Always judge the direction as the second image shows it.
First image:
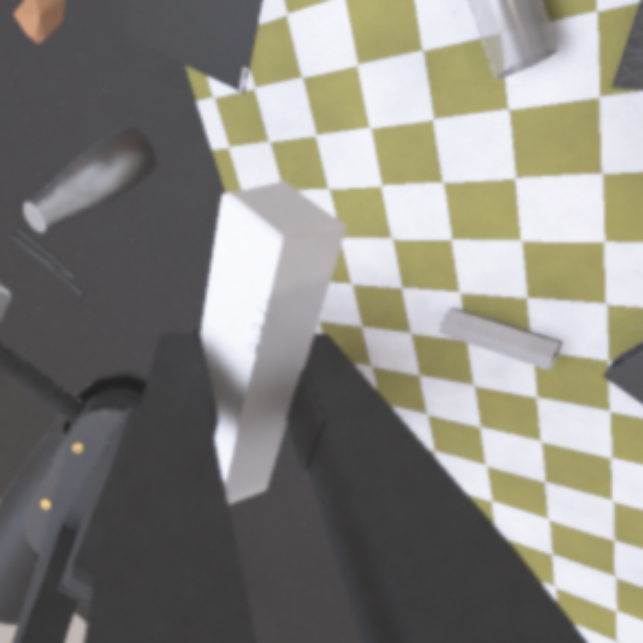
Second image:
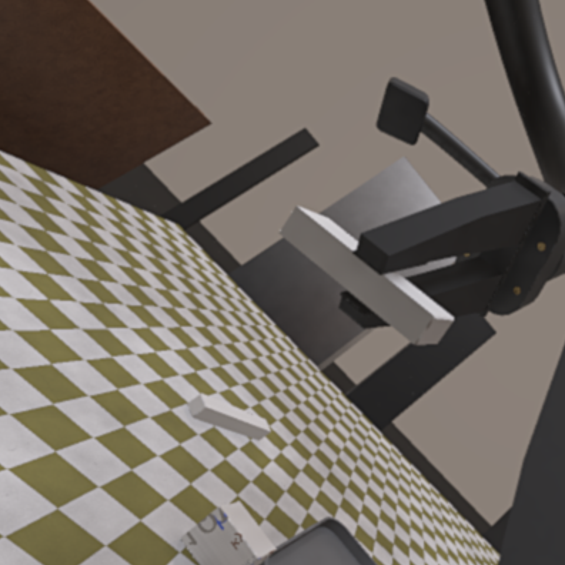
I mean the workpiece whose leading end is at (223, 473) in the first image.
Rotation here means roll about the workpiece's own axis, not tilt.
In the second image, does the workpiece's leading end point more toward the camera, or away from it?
Toward

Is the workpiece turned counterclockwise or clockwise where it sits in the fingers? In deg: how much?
23 degrees clockwise

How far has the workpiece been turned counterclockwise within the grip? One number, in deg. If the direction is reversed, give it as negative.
-23
